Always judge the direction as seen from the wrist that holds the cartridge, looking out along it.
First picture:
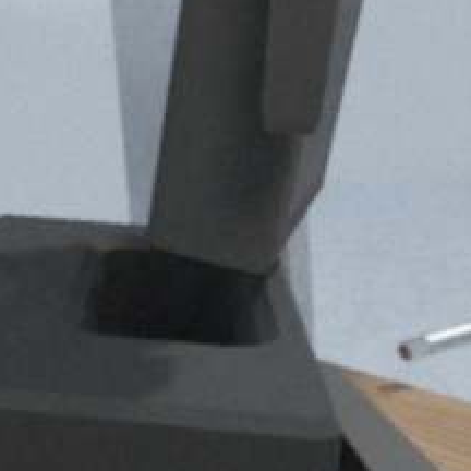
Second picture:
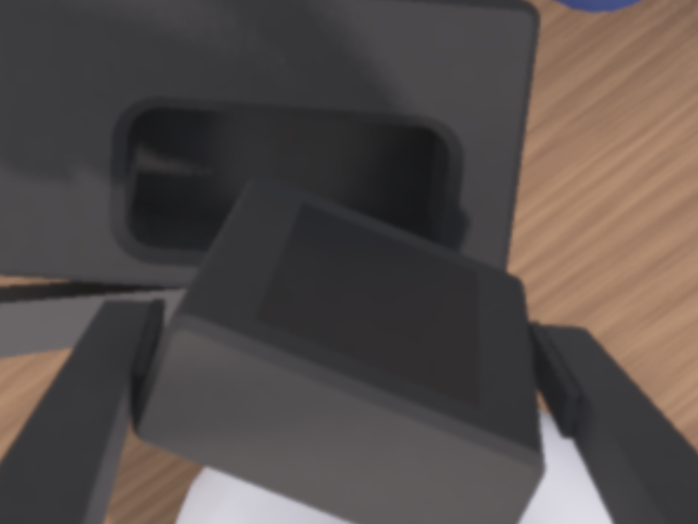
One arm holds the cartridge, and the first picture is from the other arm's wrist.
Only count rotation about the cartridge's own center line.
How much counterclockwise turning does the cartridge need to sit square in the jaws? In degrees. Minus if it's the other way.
+16
